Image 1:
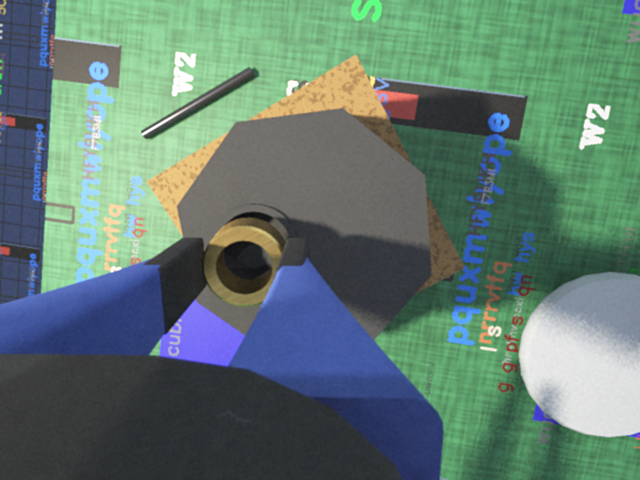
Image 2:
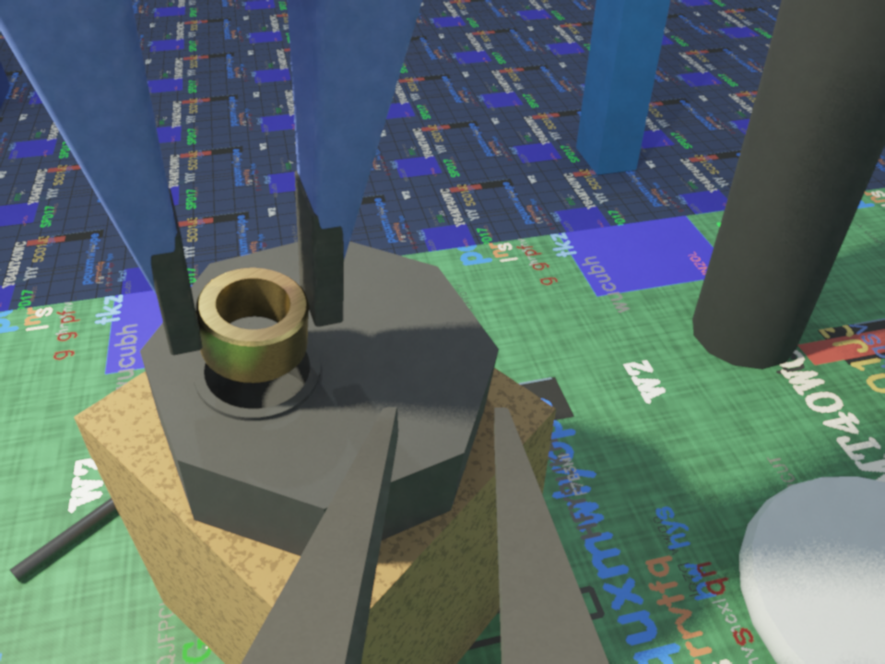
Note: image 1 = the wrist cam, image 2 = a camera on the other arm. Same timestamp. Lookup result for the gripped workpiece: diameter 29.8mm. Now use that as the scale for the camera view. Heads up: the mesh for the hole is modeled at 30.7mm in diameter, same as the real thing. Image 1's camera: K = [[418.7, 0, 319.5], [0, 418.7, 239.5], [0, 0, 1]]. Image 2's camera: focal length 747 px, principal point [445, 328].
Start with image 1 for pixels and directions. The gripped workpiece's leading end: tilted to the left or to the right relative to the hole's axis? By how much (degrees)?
left, 3.4°
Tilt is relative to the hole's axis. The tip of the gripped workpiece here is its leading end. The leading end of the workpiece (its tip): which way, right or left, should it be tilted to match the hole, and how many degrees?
Right, 3.4°
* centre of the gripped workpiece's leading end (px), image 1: [249, 255]
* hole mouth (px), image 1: [254, 248]
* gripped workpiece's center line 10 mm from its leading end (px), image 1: [246, 263]
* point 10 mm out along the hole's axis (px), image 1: [250, 254]
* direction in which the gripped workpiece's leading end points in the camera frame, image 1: [-0.05, -0.24, 0.97]
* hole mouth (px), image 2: [257, 367]
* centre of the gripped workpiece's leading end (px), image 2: [254, 341]
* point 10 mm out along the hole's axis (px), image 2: [255, 344]
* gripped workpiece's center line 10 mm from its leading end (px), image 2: [253, 317]
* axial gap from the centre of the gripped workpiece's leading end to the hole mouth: 11 mm
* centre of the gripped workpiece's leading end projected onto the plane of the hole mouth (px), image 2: [257, 367]
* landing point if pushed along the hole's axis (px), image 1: [254, 248]
